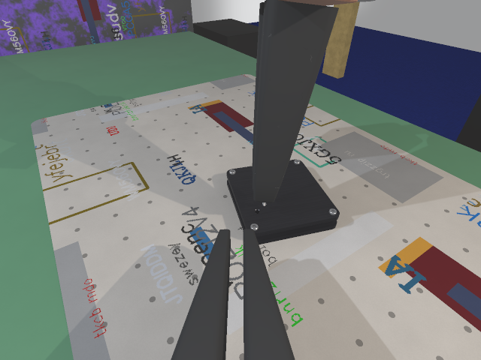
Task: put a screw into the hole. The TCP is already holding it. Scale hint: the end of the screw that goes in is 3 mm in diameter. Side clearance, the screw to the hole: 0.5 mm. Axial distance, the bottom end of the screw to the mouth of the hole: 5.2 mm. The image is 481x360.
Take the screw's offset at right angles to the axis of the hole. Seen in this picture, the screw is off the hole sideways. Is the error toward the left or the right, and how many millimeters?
Toward the right, 5.2 mm
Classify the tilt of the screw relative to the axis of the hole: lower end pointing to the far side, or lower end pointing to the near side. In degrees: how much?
Hard to tell from this view: probably between 52° to the near side and 32° to the far side. A closer look or another angle would help.
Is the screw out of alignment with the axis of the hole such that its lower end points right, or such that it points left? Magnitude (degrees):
Hard to tell from this view: probably between 16° left and 51° right. A closer look or another angle would help.
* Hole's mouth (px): x=257, y=211
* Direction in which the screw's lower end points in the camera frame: [0.14, 0.62, 0.77]
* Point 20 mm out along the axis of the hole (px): x=258, y=191
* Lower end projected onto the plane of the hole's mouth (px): x=264, y=209
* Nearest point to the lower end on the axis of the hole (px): x=257, y=206
